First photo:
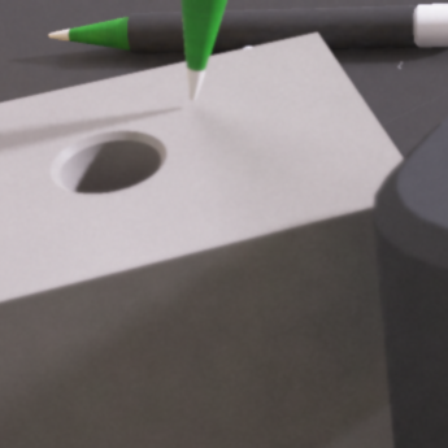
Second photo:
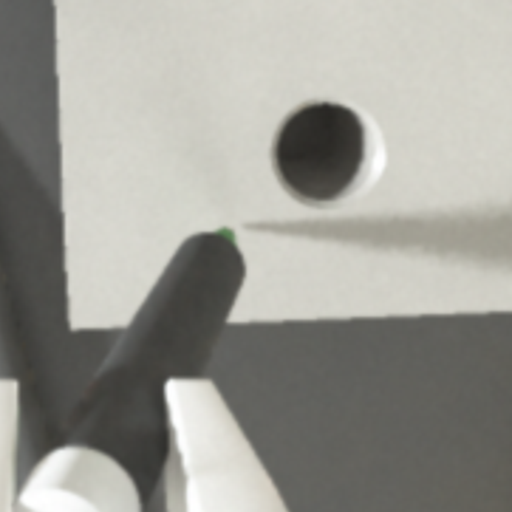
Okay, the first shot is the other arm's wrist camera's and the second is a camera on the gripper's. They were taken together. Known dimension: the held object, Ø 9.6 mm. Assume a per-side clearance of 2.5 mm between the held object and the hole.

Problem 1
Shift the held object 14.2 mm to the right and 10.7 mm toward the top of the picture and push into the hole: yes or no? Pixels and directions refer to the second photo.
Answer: No. Tilt the held object's back end 15.5 degrees to the right, pivoting on its leading end. Then make that move, and guide it straight in.
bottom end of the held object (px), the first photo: (192, 99)
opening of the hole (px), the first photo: (108, 161)
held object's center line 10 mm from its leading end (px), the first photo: (199, 37)
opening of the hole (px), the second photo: (327, 153)
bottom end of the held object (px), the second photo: (230, 227)
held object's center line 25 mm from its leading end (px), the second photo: (204, 276)
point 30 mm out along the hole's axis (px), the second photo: (378, 200)
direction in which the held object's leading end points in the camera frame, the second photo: [0.27, -0.07, 0.96]
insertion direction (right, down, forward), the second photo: [0.00, -0.06, 1.00]
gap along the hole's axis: 1.2 mm
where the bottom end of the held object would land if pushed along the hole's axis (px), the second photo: (229, 225)
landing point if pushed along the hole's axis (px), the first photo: (193, 105)
